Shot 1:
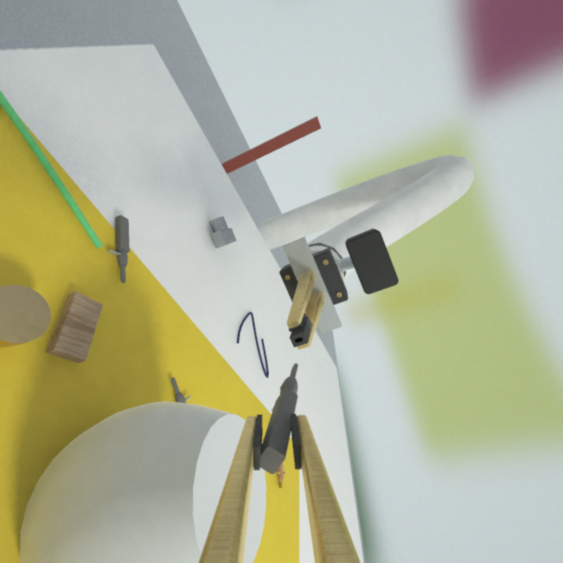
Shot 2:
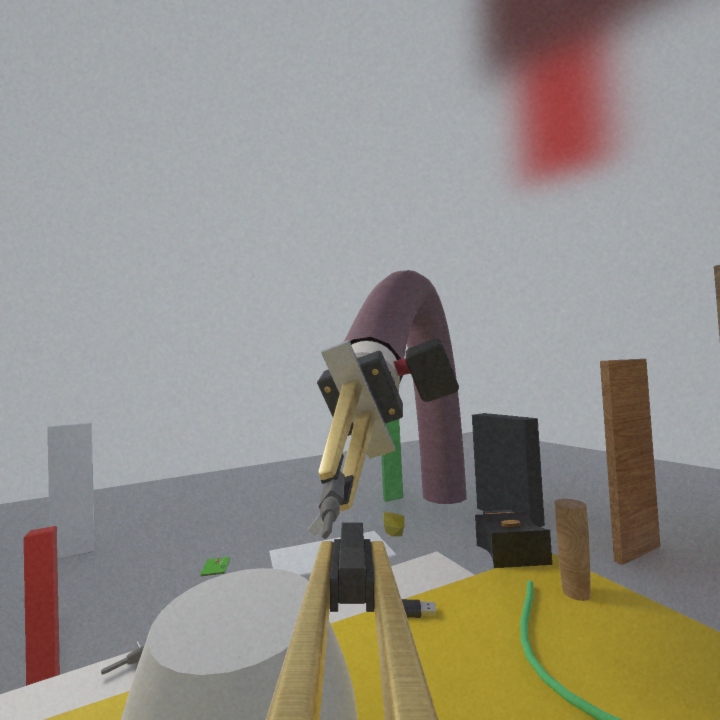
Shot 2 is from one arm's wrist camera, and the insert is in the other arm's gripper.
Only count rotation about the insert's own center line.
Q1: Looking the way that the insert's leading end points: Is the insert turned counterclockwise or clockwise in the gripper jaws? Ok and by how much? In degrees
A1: 30° clockwise

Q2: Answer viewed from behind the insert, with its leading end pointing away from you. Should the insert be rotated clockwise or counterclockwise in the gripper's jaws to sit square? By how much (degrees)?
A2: 30° counterclockwise

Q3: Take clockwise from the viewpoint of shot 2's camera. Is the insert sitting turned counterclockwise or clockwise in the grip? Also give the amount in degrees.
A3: 30° counterclockwise

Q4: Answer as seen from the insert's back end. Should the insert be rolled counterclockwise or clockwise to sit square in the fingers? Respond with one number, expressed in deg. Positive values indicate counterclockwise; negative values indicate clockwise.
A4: +30
